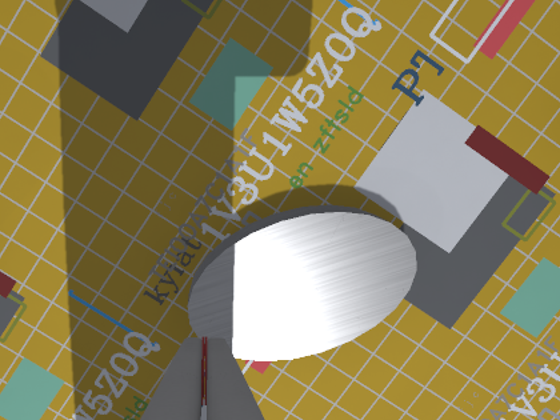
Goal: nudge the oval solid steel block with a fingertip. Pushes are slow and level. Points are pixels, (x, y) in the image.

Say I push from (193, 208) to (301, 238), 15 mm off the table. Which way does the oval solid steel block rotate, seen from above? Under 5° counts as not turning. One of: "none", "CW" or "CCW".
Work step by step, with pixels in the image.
In the image, it goes mostly right.
The center of mass is at (297, 281).
The push's line passes above the center of mass.
Pushing right, above the center of mass, turns it clockwise.
Answer: CW
